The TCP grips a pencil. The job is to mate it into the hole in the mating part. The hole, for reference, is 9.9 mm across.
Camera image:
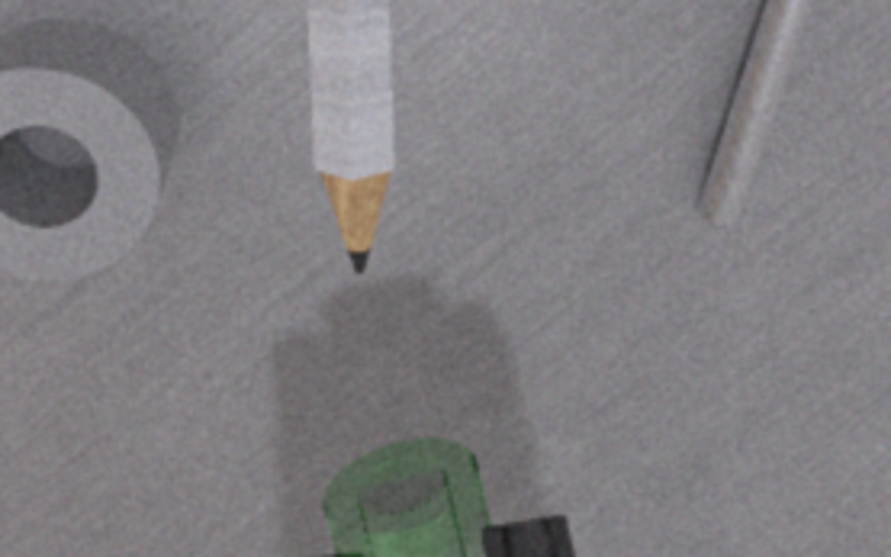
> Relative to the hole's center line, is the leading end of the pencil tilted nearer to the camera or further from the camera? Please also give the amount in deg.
Further, 6 degrees
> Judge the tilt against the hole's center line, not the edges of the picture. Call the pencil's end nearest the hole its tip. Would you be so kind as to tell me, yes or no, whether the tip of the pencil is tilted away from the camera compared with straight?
Yes
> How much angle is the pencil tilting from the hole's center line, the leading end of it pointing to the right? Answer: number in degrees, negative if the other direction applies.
-11
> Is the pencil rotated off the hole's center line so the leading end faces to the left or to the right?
Left
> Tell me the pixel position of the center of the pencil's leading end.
[359, 272]
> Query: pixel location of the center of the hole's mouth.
[401, 483]
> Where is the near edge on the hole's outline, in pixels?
[407, 508]
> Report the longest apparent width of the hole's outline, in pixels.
92 px
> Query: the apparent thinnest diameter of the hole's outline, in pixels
50 px
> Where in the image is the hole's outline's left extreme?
[356, 497]
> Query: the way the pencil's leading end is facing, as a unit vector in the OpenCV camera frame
[-0.01, 0.93, 0.35]
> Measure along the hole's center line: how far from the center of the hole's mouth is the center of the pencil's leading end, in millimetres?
25.2 mm
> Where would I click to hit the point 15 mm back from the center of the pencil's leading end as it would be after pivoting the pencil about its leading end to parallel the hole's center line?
[326, 140]
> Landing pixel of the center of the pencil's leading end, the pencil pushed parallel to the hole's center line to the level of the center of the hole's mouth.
[412, 477]
